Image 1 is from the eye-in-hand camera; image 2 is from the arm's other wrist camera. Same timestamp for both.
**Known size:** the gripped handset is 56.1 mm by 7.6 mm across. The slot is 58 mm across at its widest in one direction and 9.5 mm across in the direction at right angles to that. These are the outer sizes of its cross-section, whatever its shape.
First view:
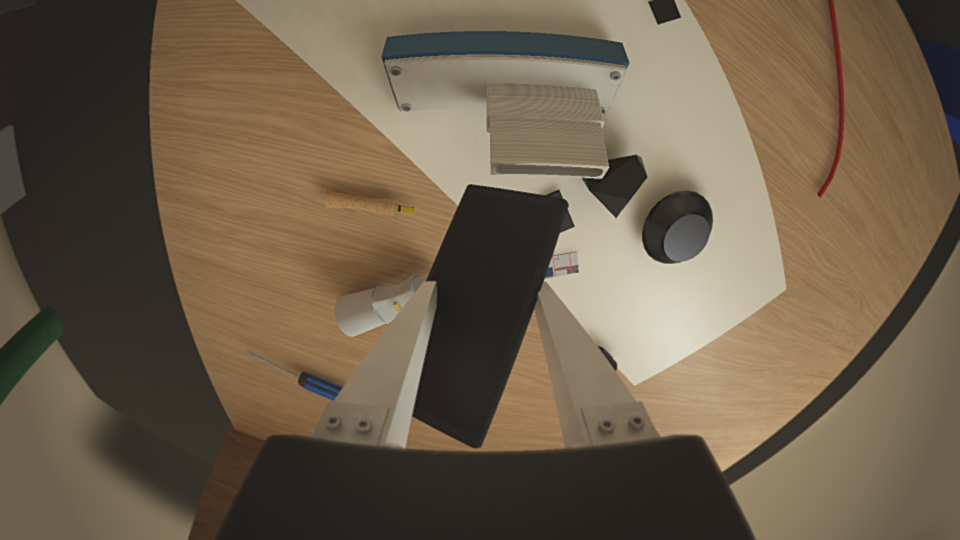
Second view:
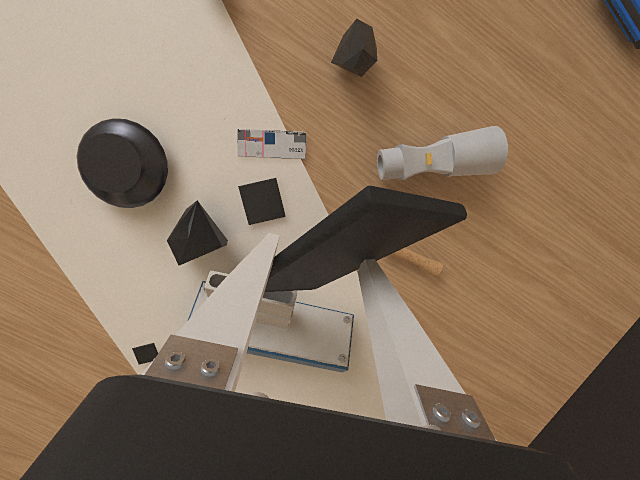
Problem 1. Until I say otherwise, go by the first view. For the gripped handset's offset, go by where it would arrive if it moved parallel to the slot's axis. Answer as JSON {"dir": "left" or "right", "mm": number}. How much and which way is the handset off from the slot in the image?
{"dir": "left", "mm": 18.1}
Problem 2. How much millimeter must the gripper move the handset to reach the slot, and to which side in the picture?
18.1 mm to the right
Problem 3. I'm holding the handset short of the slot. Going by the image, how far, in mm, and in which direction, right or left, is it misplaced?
18.1 mm, left
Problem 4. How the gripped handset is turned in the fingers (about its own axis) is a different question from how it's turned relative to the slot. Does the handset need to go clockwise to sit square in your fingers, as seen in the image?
Yes
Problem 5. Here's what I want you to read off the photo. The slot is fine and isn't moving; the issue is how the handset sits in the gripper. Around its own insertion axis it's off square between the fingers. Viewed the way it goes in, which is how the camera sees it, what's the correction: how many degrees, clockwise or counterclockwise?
22 degrees clockwise
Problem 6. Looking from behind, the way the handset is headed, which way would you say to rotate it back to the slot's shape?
Clockwise.
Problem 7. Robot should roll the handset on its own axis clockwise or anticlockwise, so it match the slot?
clockwise
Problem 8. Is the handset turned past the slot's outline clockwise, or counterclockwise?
counterclockwise
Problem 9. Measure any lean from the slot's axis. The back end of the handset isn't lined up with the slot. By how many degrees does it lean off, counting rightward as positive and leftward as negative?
-21°
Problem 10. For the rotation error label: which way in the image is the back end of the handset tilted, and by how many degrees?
Left, 21°
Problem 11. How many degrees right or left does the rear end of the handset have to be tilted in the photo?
21° right.
